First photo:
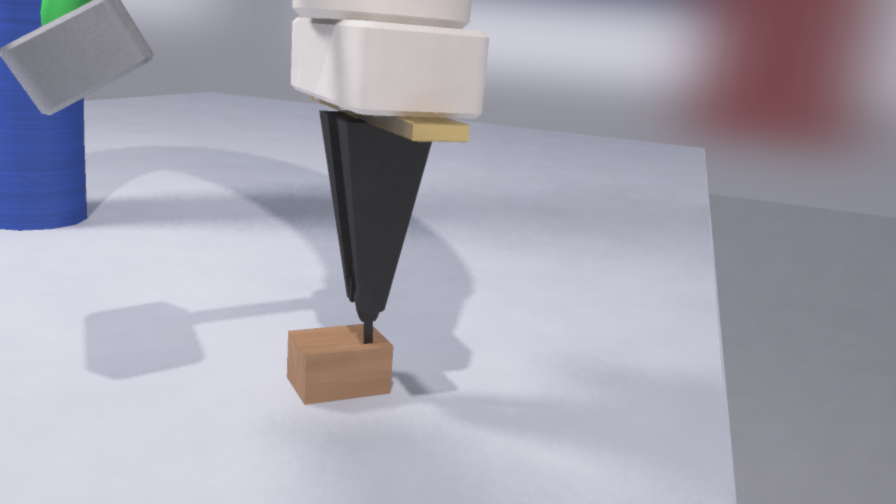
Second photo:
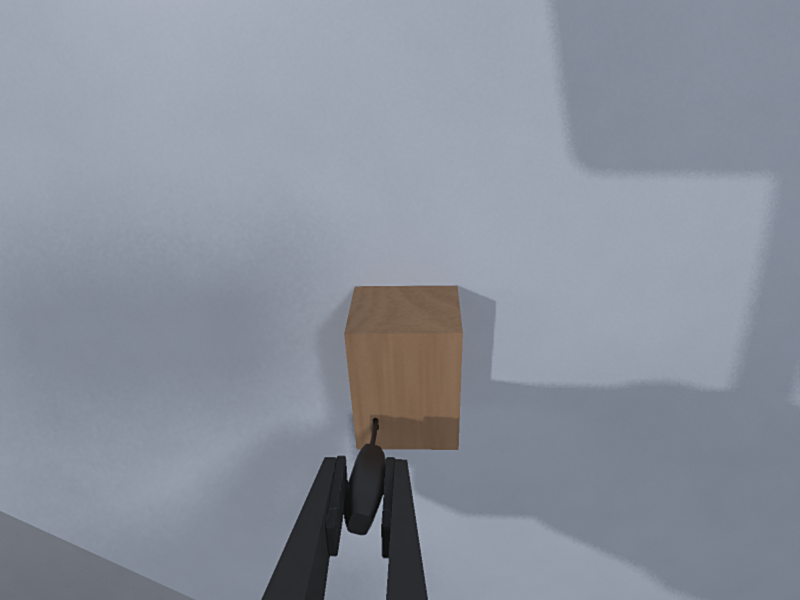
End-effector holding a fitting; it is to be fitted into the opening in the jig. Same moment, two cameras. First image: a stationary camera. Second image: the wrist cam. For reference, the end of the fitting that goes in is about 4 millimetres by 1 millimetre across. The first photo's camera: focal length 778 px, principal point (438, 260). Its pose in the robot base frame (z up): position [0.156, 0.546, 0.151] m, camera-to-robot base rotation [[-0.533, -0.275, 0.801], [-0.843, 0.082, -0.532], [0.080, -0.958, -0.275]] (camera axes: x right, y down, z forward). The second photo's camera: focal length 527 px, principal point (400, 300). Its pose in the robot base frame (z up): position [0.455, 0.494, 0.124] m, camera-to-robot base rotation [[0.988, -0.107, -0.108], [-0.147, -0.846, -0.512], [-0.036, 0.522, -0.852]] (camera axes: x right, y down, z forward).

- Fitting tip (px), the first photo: (368, 342)
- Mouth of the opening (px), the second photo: (375, 424)

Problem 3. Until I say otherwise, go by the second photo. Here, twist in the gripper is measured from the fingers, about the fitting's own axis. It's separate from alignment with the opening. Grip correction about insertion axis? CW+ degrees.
-15.6°

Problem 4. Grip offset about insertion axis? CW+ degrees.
+15.6°

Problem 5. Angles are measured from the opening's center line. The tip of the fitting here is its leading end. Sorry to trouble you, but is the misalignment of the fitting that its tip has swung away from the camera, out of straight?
Yes

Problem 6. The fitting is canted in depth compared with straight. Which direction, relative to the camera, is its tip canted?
Away from the camera
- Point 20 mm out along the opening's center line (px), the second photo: (369, 486)

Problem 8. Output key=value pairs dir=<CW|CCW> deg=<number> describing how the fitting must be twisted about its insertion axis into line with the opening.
dir=CCW deg=17.5

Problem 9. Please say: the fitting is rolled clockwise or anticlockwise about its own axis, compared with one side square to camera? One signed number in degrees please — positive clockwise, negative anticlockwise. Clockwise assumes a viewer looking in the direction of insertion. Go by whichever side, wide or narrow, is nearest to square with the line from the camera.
7.5
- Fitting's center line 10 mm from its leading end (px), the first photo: (368, 321)
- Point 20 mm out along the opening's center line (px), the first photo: (370, 299)

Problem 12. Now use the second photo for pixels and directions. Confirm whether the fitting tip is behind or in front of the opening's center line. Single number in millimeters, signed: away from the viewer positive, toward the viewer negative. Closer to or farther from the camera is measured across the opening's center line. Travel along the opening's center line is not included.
0

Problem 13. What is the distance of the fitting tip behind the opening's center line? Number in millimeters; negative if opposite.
0
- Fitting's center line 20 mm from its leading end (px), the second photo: (366, 483)
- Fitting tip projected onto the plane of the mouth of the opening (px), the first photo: (368, 343)
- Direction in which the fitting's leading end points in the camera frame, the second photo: [0.07, -0.46, 0.88]

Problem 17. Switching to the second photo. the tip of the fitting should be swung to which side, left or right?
left

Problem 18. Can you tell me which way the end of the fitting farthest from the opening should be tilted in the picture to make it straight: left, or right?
Right
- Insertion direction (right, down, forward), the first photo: [-0.08, 0.96, 0.28]
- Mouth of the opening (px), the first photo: (368, 342)
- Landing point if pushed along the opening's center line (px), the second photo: (375, 424)
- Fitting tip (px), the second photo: (375, 424)
